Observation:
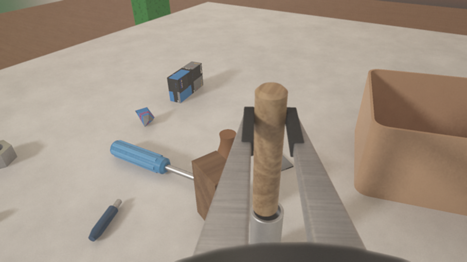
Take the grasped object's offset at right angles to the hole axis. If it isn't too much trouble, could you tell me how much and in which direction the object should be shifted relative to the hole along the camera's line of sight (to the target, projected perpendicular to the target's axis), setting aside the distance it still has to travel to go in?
2 mm away from the camera
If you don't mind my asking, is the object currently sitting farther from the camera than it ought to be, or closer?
closer
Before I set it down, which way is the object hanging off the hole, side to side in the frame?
Left
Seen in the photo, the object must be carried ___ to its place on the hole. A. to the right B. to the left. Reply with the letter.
A
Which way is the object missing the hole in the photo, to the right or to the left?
It's missing it to the left.
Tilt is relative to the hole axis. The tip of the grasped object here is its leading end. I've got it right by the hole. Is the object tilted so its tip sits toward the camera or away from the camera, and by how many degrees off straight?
Tip away from the camera, 3°
